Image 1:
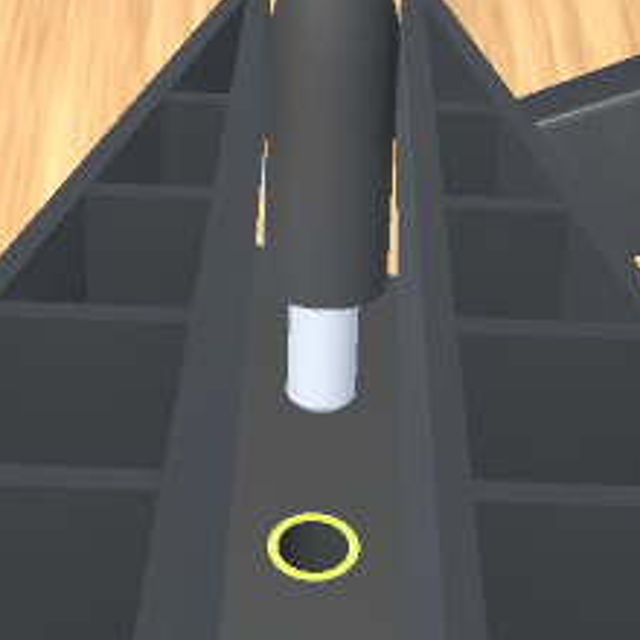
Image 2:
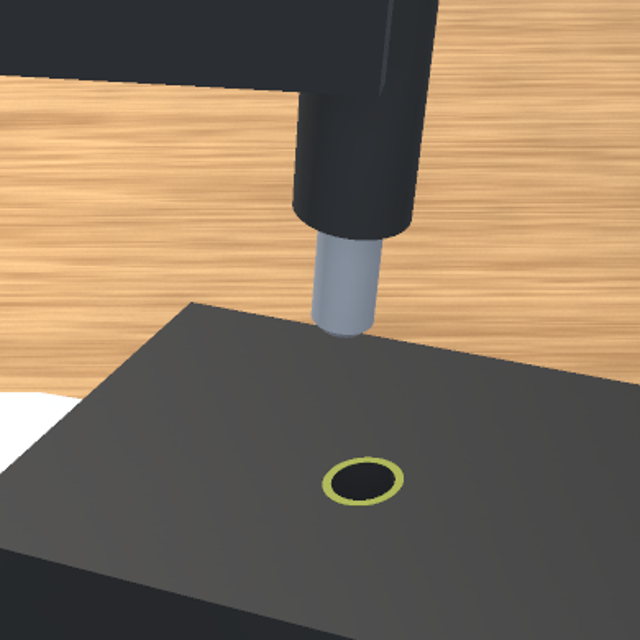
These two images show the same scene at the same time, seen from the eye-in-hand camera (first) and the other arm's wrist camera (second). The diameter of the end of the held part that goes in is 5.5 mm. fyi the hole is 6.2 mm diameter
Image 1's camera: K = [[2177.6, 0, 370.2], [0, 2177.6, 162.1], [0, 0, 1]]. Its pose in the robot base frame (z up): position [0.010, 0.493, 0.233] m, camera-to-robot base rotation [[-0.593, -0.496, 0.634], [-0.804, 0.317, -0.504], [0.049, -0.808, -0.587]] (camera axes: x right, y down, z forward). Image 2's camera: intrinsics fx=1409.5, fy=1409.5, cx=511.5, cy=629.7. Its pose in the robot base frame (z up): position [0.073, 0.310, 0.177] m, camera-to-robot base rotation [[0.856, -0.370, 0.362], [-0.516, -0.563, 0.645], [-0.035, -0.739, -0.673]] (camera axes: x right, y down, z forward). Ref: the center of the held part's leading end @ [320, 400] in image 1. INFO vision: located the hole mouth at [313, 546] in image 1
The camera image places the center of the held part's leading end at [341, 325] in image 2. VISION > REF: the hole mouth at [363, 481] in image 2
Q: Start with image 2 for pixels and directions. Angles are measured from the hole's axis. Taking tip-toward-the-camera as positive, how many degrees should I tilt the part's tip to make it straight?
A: 2 degrees
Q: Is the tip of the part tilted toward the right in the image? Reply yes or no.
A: no
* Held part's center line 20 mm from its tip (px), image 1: [329, 177]
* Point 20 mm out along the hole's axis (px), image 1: [321, 371]
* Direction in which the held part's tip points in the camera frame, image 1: [-0.04, 0.91, 0.42]
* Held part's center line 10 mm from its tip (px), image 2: [351, 221]
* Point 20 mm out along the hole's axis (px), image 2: [338, 294]
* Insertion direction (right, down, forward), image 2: [0.03, 0.74, 0.67]
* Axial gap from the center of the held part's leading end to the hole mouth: 17 mm
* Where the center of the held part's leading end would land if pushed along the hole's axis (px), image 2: [362, 481]
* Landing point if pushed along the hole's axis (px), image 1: [313, 547]
